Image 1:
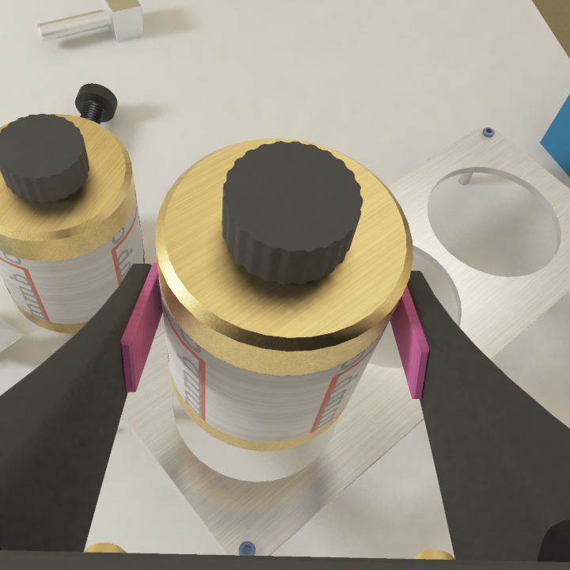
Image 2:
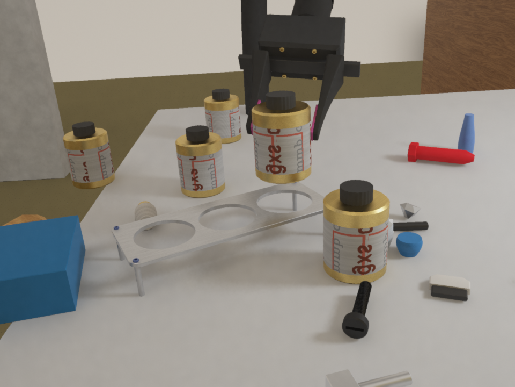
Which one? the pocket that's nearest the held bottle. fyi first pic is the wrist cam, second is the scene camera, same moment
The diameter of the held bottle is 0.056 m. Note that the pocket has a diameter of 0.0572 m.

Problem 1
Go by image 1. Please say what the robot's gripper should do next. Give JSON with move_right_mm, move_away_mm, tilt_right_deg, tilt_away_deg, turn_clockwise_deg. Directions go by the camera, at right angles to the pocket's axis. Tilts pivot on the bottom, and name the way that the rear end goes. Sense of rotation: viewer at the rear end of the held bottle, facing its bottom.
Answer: {"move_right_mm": 0.0, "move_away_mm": 0.4, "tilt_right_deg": 0, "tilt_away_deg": 0, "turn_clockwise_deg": 0}
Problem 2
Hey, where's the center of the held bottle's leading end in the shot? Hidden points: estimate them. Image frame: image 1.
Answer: (263, 362)
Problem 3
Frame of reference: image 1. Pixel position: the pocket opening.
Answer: (257, 397)
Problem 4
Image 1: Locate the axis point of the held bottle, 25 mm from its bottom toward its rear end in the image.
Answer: (270, 323)
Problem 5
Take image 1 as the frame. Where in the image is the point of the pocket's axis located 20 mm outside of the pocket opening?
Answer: (261, 373)
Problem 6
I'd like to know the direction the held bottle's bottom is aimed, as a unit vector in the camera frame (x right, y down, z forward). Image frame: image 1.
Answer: [-0.10, 0.52, 0.85]
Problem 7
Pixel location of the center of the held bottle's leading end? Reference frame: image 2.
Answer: (283, 173)
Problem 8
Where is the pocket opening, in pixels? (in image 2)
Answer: (284, 200)
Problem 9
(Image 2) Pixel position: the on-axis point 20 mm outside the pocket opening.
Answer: (283, 182)
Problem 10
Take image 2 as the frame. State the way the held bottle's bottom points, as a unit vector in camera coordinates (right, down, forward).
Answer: [0.06, 0.91, 0.40]
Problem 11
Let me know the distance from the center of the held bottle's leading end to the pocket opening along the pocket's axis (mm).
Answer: 29.4 mm
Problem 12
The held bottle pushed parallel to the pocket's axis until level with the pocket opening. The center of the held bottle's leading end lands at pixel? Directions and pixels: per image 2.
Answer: (284, 200)
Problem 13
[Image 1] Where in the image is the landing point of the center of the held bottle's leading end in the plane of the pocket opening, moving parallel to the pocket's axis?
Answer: (257, 398)
